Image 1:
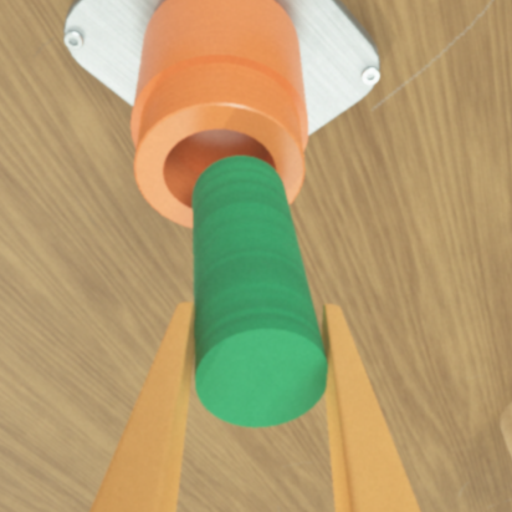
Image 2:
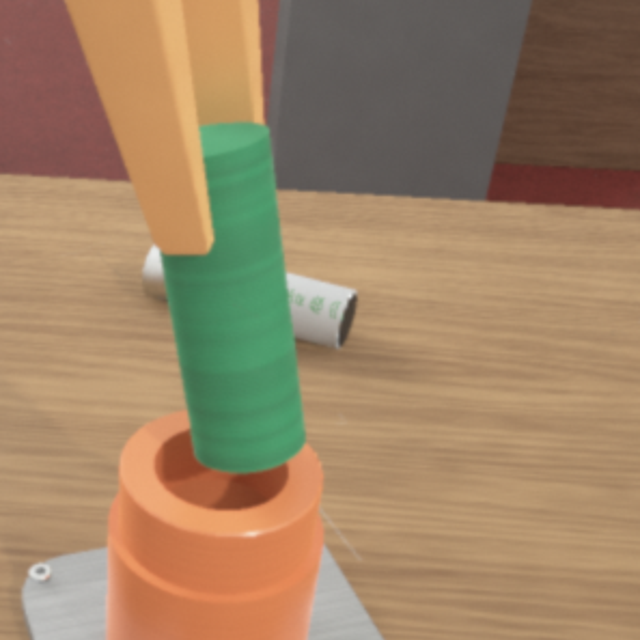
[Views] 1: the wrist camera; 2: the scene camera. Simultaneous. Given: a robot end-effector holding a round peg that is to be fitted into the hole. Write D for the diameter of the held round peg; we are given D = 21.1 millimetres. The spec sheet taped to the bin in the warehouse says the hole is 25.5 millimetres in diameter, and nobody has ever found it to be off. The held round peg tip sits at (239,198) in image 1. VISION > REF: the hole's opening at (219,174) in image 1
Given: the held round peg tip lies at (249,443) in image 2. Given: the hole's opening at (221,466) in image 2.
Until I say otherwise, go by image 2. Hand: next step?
Tilt the round peg's tail end 13° right and 8° toward the camera, pivoting on its tip. Shift the round peg 5 mm left and 3 mm toward the camera. Then slide it straight in.
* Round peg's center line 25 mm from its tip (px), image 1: (247,261)
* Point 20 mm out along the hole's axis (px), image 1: (219,240)
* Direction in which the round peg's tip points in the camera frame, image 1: [-0.07, -0.57, 0.82]
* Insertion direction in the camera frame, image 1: [-0.02, -0.76, 0.65]
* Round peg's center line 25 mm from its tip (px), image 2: (231,322)
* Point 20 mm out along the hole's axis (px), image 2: (229,379)
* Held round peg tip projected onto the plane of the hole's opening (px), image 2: (247,459)
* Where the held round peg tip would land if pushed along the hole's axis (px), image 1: (238,186)
